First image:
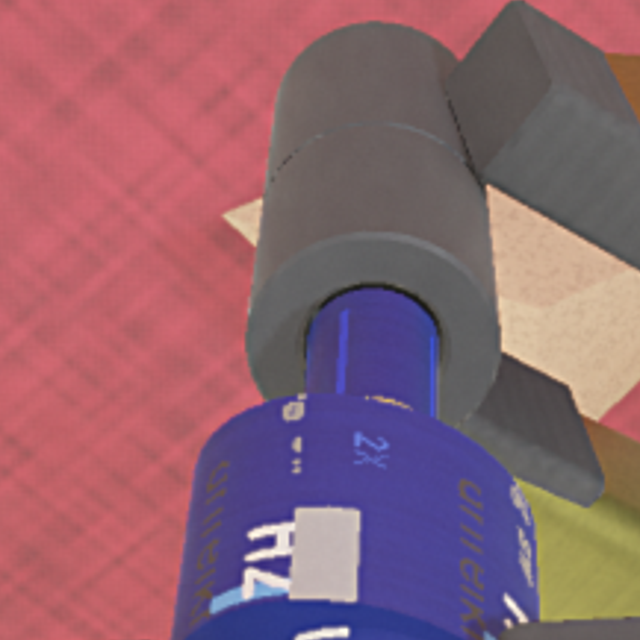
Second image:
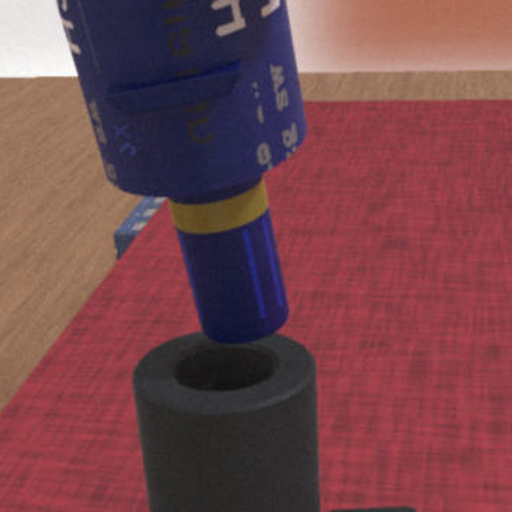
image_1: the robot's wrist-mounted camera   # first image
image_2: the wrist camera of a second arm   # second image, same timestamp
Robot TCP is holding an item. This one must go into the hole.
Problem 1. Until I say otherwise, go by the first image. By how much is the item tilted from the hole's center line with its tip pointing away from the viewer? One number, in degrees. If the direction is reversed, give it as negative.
-9

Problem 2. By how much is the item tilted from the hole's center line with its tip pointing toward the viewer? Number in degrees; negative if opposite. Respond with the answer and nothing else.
9

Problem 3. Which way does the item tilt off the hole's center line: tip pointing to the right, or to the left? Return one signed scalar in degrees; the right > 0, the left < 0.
1

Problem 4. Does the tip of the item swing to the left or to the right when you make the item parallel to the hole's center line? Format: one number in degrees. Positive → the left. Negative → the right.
1

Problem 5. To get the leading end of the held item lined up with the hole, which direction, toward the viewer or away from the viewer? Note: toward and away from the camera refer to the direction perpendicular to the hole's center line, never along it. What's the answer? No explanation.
away

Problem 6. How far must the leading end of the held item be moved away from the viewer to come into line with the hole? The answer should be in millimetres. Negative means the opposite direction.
3
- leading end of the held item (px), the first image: (373, 338)
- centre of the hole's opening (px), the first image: (373, 349)
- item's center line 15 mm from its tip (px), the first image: (367, 480)
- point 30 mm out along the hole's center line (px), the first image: (369, 594)
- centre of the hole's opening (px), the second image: (223, 364)
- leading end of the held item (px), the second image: (246, 322)
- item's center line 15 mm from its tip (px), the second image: (214, 181)
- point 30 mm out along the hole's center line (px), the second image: (198, 53)
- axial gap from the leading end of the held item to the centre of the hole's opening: 4 mm
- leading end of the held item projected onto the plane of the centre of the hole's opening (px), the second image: (248, 356)
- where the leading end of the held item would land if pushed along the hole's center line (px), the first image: (373, 312)

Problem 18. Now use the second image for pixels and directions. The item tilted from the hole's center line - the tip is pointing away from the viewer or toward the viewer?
away

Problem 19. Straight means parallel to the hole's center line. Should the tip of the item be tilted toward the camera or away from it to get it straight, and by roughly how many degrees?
Toward the camera, 4°
